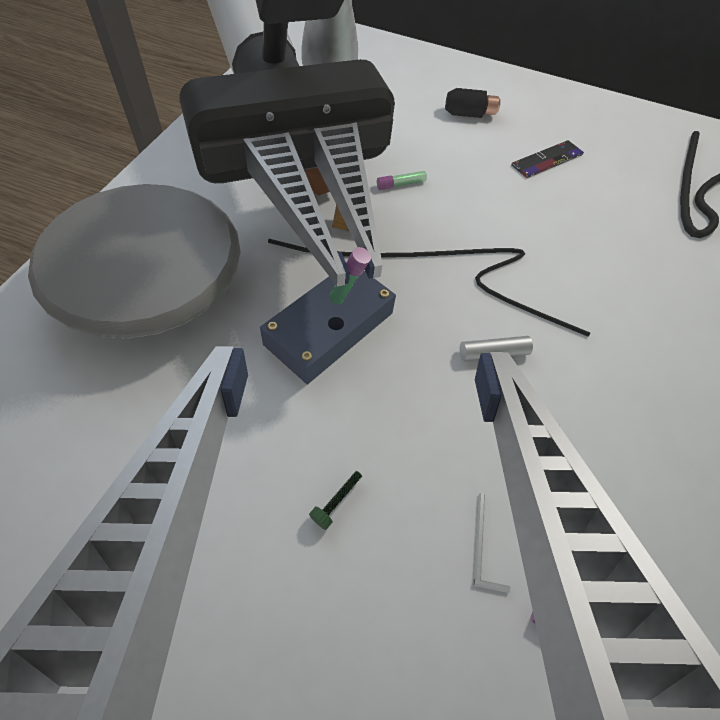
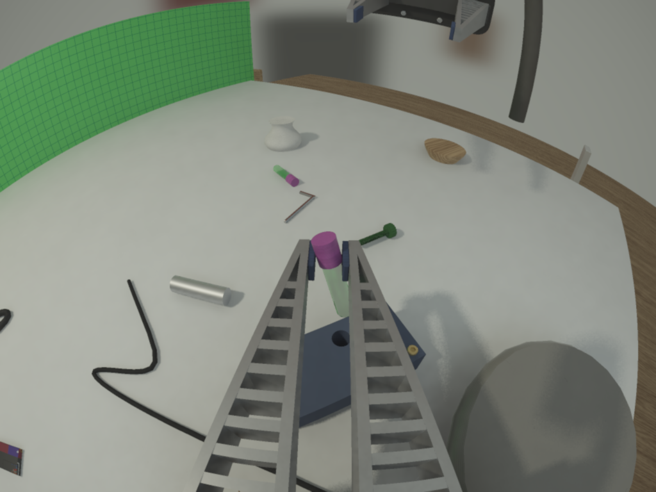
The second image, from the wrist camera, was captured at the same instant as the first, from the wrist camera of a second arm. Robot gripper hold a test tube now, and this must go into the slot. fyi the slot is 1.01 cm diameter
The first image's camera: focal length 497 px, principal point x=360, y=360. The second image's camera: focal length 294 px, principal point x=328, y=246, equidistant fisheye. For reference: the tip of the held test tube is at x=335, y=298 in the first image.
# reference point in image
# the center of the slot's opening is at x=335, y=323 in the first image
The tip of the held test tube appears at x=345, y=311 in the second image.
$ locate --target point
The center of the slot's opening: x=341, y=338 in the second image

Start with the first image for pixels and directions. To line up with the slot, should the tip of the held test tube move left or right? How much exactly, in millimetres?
Right, 1 mm
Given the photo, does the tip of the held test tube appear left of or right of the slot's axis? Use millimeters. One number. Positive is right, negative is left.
-1
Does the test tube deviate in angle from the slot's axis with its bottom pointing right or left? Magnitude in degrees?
Left, 17°
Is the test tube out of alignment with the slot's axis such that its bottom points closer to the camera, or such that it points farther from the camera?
Farther
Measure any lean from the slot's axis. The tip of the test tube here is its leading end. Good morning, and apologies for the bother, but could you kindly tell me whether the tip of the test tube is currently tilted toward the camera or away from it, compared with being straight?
Away
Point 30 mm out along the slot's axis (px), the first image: x=337, y=291
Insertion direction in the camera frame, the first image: [-0.07, 0.53, 0.85]
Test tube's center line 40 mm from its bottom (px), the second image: x=323, y=238
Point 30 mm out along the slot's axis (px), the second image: x=344, y=305
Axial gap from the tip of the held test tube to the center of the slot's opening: 25 mm
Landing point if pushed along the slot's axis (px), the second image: x=342, y=337
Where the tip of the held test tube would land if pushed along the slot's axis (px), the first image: x=334, y=324
